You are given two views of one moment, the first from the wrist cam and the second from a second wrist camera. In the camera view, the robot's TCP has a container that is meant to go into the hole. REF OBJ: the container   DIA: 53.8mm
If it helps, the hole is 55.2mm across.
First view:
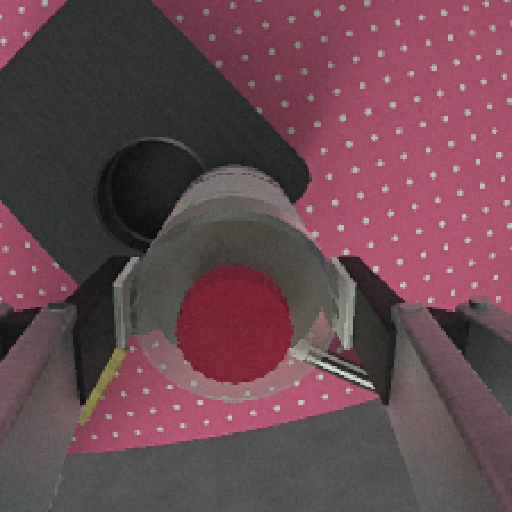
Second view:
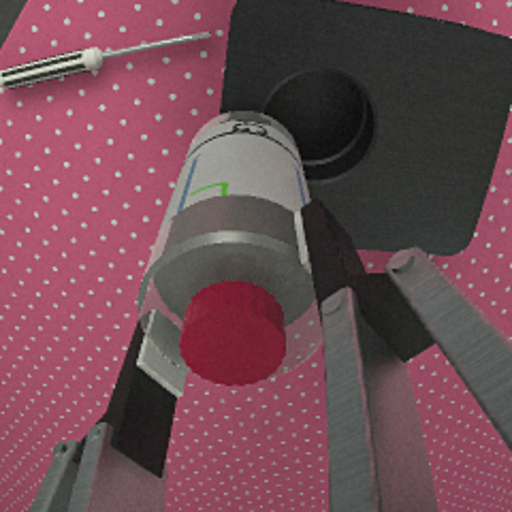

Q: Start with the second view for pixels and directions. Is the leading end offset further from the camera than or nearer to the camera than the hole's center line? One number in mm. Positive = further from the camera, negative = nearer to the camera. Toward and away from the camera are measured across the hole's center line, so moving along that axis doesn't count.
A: +10
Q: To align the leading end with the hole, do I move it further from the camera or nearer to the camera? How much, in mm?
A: 10 mm nearer
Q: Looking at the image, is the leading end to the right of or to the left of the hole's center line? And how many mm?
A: 38 mm left
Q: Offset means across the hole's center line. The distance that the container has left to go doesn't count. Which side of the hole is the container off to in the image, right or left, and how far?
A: Left, 38 mm
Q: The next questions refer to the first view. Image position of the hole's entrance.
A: [153, 198]
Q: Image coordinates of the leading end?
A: [234, 222]
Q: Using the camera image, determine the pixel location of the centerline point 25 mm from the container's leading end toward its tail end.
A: [234, 234]
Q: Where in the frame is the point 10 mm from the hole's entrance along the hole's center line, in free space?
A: [149, 201]
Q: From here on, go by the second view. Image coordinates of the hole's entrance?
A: [319, 128]
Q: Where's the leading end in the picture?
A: [243, 163]
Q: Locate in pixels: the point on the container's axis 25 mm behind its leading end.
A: [242, 185]
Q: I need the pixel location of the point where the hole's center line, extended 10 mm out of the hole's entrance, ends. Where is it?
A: [321, 134]
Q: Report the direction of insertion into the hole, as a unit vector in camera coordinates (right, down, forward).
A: [0.04, -0.34, 0.94]
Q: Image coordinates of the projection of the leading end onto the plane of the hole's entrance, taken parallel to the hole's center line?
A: [243, 159]
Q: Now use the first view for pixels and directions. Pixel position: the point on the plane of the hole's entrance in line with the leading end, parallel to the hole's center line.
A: [234, 220]
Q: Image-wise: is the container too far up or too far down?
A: Too far down
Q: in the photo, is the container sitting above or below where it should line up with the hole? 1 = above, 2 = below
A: 2
